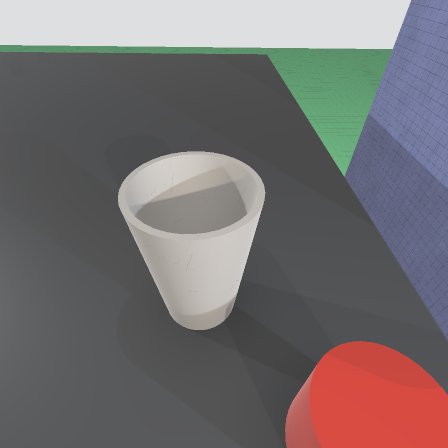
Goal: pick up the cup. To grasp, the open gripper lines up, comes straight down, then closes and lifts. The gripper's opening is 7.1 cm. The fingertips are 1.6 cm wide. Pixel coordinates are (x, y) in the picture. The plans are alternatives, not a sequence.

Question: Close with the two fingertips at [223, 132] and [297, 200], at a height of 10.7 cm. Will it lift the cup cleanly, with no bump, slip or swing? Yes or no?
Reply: No

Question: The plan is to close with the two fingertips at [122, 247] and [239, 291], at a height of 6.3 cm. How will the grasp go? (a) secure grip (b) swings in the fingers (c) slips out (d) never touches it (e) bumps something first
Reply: a

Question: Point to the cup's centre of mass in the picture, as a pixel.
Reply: [197, 255]
